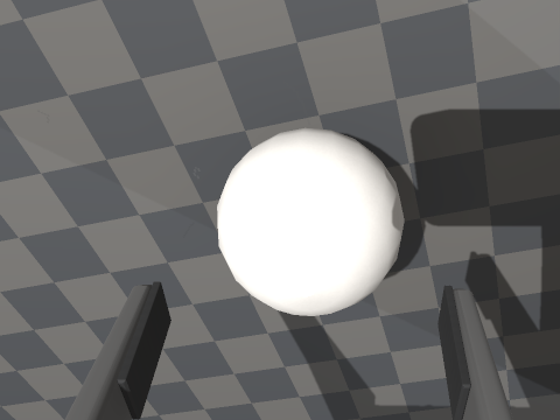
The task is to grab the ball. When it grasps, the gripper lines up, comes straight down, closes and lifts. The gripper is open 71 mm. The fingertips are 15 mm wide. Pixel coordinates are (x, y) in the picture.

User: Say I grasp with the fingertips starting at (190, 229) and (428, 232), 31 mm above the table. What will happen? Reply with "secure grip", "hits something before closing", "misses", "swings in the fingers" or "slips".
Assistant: secure grip
